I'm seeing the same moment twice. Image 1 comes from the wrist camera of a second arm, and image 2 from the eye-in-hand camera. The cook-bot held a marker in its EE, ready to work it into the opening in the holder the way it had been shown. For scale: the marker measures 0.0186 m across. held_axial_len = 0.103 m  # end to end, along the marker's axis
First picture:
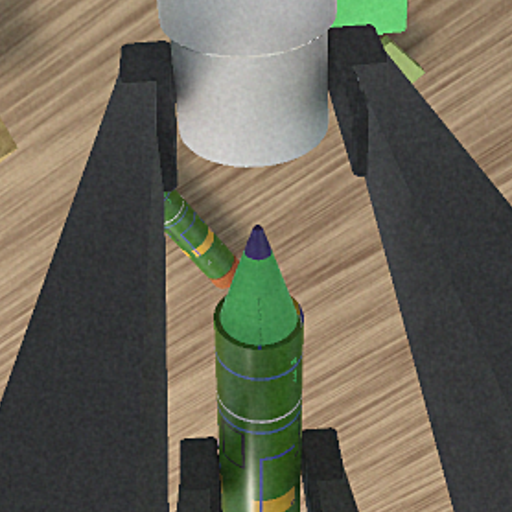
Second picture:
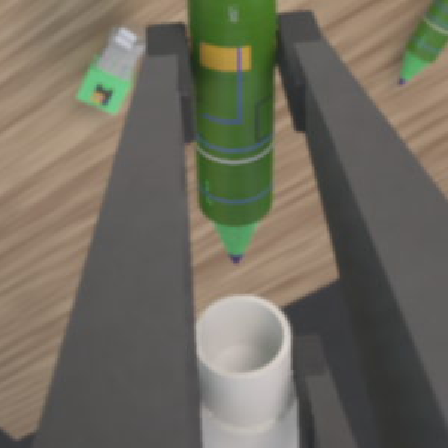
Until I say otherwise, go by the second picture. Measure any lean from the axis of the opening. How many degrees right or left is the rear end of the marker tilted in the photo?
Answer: 2° right.

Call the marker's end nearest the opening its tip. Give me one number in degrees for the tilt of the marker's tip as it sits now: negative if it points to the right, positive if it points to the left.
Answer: +2°

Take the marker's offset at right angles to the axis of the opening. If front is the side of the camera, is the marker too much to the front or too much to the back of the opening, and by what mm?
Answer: Too much to the back, 2 mm.

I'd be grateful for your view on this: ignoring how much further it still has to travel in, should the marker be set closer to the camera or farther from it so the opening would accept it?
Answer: closer

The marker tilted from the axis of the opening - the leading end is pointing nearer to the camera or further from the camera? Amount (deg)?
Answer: further, 2 degrees

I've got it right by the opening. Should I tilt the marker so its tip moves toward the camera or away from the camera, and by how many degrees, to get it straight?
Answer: Tip toward the camera, 2°
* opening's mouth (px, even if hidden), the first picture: (253, 122)
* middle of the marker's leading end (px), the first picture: (257, 227)
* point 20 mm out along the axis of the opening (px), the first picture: (257, 210)
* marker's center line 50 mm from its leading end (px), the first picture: (259, 411)
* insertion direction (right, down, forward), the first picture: [-0.07, -0.88, -0.47]
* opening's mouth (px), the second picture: (241, 334)
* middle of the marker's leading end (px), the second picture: (236, 261)
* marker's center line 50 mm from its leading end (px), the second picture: (233, 109)
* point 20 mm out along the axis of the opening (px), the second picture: (237, 284)
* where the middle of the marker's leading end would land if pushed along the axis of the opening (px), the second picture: (241, 327)
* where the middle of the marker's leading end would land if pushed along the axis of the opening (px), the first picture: (251, 116)
